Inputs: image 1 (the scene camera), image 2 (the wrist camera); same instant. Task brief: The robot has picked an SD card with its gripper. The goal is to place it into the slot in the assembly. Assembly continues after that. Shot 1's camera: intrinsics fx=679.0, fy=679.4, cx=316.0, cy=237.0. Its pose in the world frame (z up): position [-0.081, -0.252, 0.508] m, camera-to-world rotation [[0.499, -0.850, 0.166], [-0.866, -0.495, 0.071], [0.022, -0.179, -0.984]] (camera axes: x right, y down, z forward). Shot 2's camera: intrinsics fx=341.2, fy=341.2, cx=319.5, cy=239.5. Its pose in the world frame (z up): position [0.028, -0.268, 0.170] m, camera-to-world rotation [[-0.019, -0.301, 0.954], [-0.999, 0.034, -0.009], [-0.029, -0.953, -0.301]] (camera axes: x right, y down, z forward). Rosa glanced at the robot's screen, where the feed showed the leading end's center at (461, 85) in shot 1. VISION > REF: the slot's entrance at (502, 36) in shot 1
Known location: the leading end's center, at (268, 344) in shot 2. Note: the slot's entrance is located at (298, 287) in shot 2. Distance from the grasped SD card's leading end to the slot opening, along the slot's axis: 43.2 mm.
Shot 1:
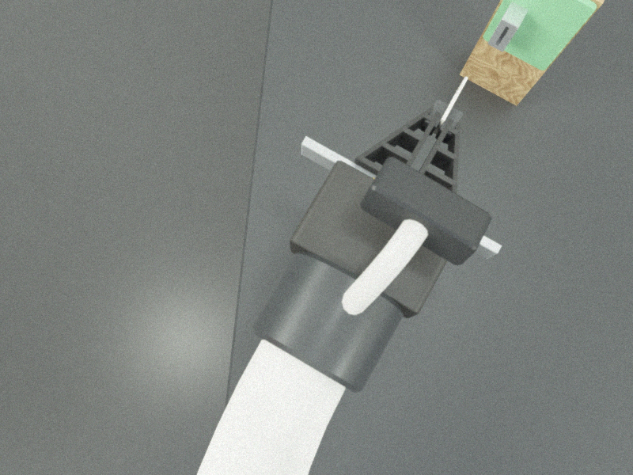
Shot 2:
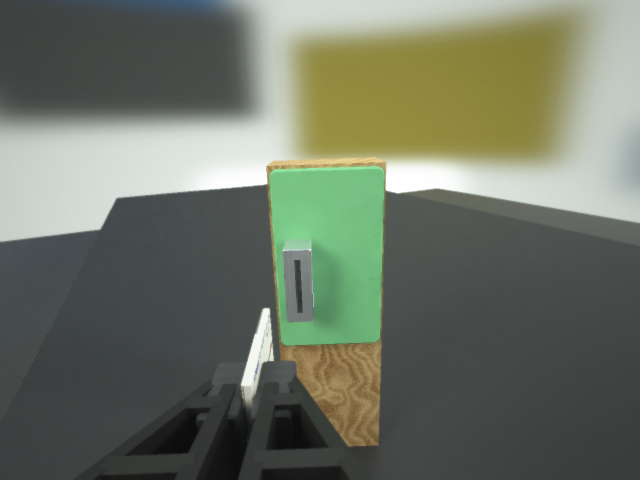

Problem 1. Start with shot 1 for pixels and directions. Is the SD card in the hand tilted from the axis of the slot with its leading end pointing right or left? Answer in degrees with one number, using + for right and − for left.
-1

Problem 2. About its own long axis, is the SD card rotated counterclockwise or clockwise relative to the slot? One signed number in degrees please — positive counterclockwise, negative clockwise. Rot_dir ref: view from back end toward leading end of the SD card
0

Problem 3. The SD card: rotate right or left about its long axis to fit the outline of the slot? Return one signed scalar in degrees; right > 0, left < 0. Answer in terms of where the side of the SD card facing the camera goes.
0

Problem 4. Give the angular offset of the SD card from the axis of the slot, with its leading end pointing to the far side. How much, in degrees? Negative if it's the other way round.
+1

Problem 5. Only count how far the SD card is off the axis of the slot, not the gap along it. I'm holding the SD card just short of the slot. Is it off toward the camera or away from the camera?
It's off toward the camera.

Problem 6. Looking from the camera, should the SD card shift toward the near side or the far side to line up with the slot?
Far side

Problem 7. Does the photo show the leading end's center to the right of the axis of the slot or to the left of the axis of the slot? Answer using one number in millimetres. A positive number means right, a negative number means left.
-7

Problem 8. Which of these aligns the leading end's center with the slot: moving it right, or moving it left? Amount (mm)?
Right, 7 mm
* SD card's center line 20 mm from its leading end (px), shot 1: (447, 111)
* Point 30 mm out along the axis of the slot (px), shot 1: (480, 74)
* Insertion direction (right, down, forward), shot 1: [0.50, -0.85, 0.17]
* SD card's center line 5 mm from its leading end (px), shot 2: (266, 355)
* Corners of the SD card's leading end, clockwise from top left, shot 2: (262, 308), (269, 308), (275, 378), (268, 379)
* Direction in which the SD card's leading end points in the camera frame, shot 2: [-0.03, -0.28, 0.96]
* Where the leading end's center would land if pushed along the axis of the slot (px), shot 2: (281, 283)
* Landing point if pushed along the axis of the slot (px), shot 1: (493, 29)
